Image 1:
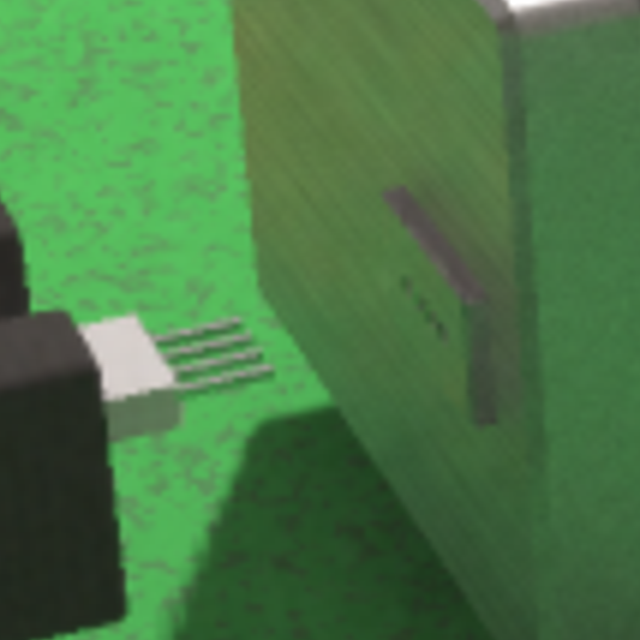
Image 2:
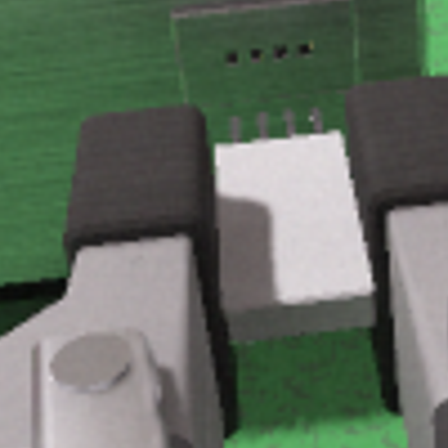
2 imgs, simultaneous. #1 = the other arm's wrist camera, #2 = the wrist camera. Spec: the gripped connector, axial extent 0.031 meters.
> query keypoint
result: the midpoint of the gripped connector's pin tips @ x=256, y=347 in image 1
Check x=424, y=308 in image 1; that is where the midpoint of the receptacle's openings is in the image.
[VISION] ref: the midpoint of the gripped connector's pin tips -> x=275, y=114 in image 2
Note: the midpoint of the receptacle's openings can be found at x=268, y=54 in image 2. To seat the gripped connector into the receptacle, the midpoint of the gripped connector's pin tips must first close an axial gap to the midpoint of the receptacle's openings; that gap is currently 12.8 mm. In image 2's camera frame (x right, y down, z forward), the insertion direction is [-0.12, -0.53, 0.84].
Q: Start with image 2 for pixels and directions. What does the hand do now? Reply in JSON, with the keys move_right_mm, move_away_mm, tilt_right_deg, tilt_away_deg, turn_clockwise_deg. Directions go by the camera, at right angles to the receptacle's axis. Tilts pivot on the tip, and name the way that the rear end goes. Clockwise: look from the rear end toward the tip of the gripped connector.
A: {"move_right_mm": 0.0, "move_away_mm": -0.1, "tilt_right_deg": 0, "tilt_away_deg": 0, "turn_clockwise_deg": 0}
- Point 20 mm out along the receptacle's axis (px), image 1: x=162, y=368
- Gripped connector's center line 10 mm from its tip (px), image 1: x=124, y=377
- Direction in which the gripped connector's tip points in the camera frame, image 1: [0.95, -0.21, 0.24]
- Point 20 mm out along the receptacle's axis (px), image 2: x=280, y=152
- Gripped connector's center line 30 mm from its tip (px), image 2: x=299, y=311
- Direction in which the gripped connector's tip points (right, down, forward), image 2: [-0.12, -0.53, 0.84]
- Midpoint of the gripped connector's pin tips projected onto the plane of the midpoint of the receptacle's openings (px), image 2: x=267, y=54
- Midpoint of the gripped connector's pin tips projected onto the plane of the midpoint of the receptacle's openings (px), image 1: x=424, y=309

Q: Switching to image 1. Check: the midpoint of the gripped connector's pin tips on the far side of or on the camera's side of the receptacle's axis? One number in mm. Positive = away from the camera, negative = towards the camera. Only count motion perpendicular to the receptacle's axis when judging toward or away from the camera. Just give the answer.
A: 0
